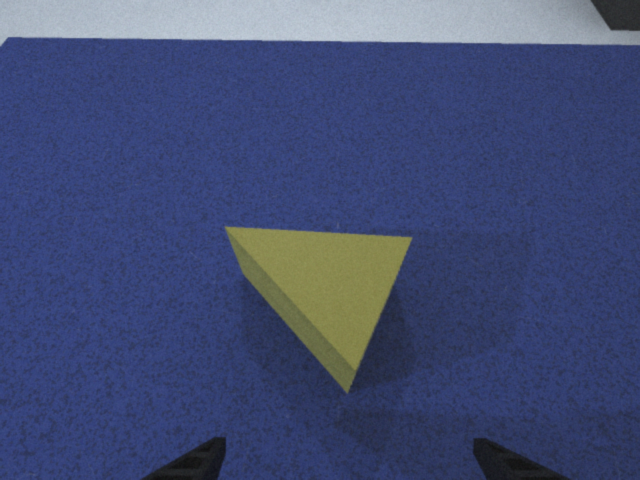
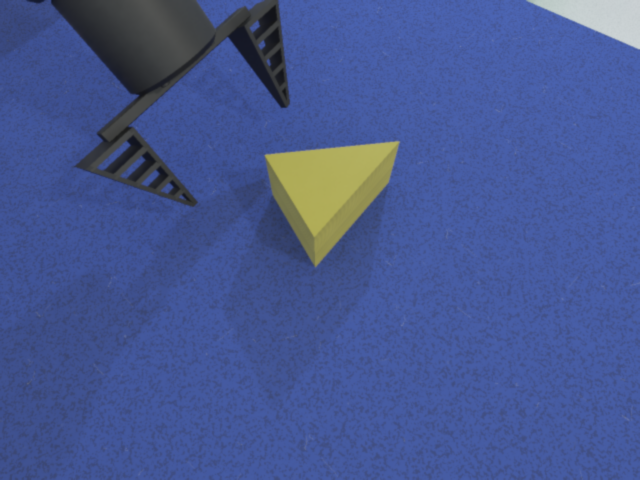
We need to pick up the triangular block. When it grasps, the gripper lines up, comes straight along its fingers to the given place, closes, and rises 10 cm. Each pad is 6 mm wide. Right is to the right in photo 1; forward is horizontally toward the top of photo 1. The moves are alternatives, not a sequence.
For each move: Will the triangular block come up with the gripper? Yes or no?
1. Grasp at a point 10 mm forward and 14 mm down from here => No
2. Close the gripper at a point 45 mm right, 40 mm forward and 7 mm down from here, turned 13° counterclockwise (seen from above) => No
